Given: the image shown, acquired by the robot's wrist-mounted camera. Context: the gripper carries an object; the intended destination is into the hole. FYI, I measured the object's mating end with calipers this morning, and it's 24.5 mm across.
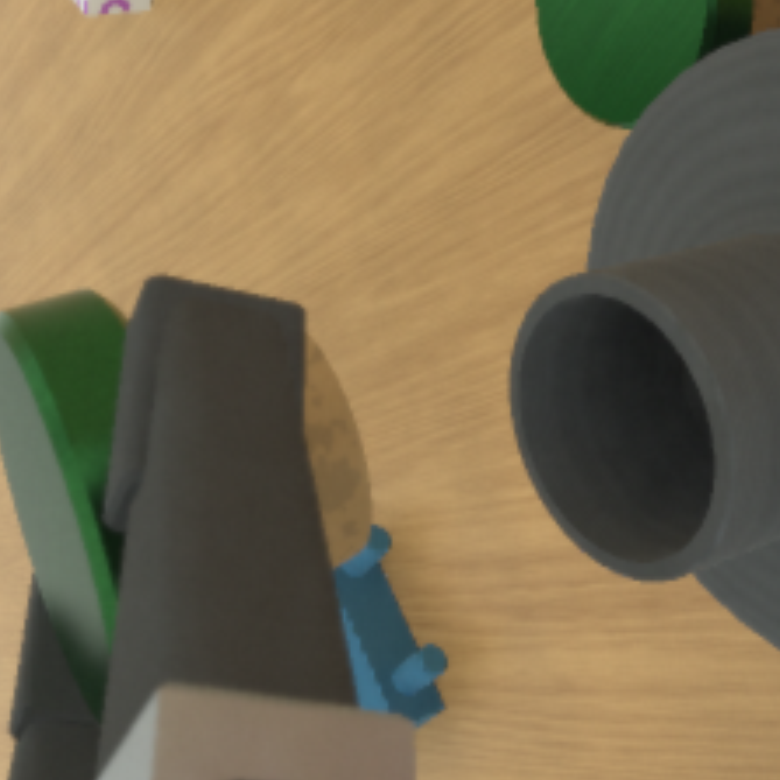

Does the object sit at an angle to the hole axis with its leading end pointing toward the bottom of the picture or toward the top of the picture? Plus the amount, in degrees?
3° up
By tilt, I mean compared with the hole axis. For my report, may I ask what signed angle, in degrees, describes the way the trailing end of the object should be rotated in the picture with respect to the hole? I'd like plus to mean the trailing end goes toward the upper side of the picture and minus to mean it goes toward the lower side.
+3°
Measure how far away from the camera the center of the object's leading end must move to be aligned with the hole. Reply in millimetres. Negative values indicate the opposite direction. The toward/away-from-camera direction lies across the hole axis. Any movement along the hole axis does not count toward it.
-3.3
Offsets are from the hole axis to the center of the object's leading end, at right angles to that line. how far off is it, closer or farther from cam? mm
farther, 3.3 mm
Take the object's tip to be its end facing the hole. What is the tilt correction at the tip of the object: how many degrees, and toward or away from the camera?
9° away from the camera
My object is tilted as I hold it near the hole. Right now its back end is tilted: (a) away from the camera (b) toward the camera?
a
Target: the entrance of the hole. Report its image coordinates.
(608, 428)
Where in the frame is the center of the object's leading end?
(313, 436)
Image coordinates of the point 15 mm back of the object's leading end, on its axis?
(146, 492)
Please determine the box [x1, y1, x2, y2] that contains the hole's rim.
[519, 294, 714, 562]
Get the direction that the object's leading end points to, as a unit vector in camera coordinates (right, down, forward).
[0.90, -0.25, 0.36]
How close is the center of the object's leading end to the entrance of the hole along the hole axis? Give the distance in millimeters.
28.0 mm
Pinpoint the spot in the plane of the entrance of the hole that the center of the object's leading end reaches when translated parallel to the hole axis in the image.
(565, 368)
